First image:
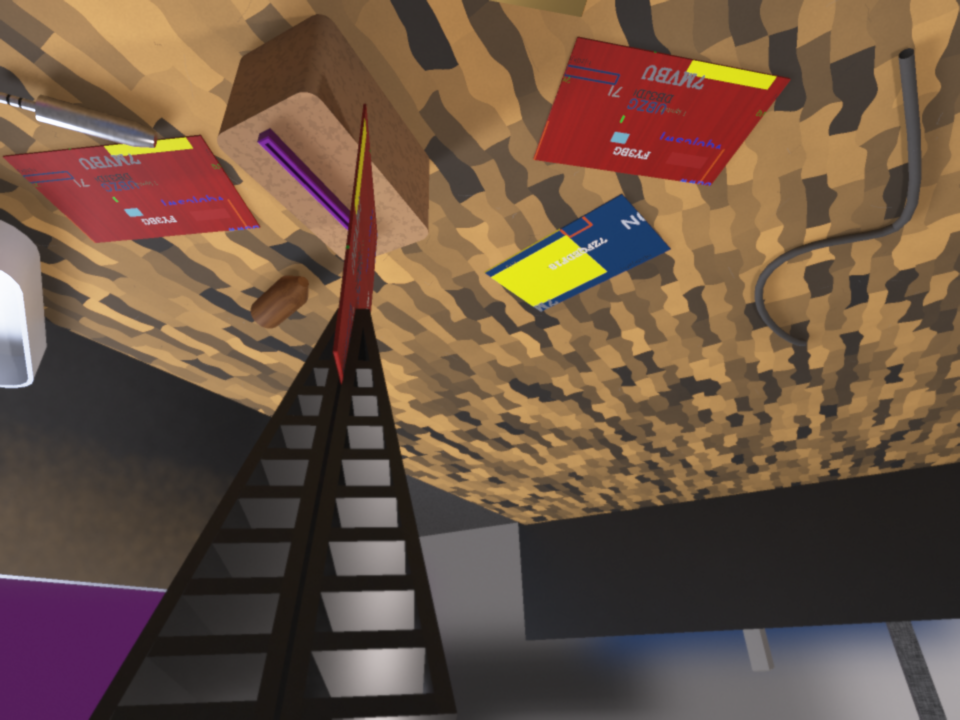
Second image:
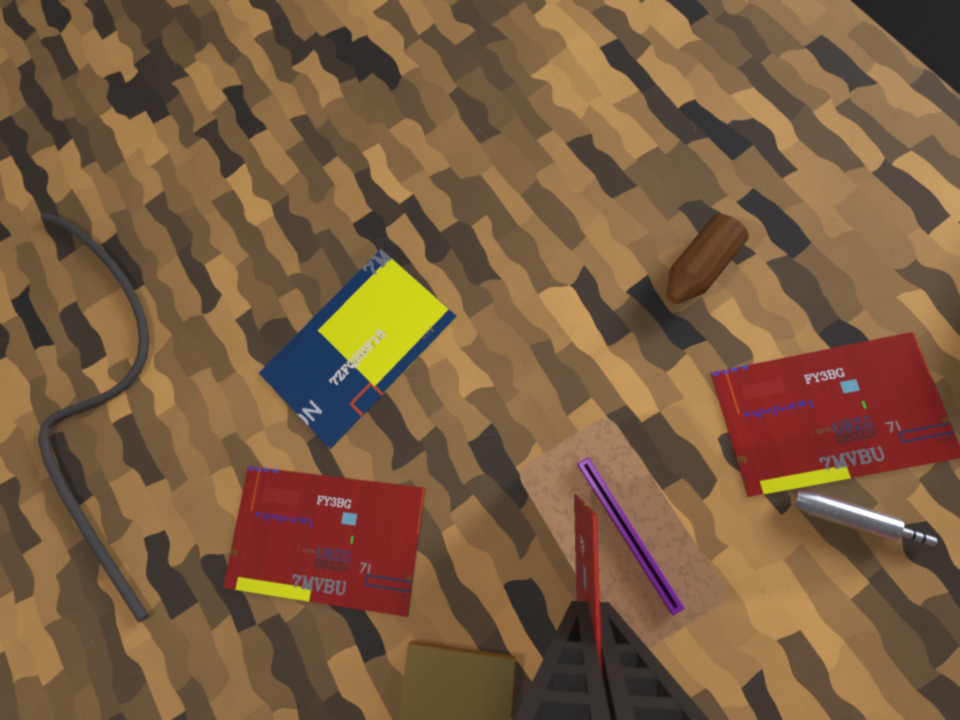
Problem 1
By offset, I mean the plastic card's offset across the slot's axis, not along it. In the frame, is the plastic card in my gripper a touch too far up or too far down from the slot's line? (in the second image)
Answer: down
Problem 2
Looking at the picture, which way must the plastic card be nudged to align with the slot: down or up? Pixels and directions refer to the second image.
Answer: Up
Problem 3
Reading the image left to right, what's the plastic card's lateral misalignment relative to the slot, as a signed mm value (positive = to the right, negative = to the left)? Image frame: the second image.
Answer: -18.3 mm
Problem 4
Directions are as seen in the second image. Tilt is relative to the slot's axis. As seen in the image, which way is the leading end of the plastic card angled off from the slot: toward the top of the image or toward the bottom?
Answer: top
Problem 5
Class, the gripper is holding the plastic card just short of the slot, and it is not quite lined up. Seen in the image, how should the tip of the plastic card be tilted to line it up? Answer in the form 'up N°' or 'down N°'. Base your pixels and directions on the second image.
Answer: down 2°
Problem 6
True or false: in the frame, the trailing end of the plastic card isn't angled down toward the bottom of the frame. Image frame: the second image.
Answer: False
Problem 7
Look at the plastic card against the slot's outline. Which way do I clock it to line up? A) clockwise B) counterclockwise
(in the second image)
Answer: B
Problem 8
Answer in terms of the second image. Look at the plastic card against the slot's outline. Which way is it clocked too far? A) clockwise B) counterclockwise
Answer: A
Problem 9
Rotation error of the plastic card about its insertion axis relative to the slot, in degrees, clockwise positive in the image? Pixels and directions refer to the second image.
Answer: +31
